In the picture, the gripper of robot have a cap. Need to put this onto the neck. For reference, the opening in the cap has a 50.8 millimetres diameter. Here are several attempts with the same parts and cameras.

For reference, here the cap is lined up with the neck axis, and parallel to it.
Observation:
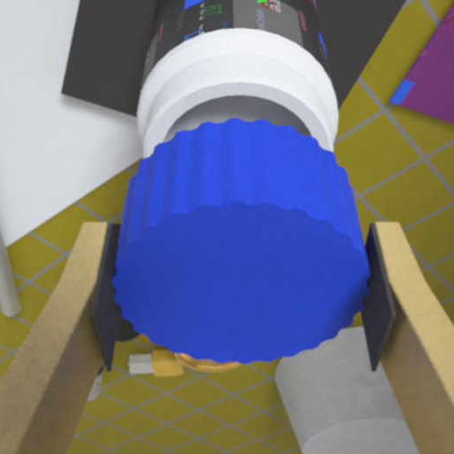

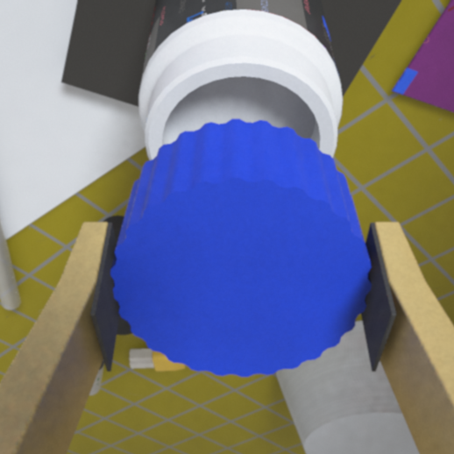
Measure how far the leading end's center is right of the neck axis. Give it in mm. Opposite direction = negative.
-1

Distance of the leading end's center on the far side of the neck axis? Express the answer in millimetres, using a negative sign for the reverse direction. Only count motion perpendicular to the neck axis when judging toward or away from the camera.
7

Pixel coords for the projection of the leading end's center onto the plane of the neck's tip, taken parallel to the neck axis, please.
(239, 166)

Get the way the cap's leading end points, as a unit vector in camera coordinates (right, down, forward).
[0.02, -0.61, 0.79]

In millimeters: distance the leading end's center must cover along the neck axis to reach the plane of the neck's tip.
21 mm

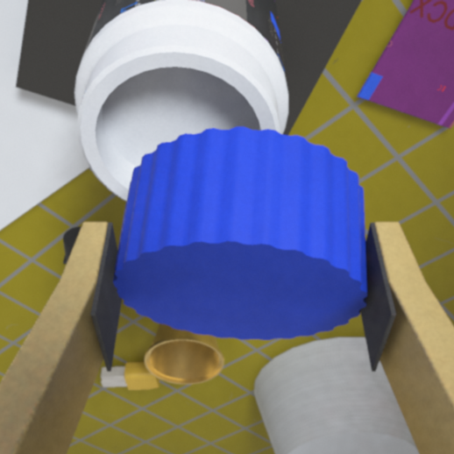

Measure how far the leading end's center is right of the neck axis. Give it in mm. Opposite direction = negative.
16

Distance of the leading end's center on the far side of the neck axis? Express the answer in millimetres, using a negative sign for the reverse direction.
5

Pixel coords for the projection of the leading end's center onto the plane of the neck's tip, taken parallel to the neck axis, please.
(244, 162)

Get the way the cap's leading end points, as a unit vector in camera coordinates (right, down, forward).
[0.07, -0.89, 0.45]

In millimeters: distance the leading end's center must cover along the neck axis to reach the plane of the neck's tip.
15 mm
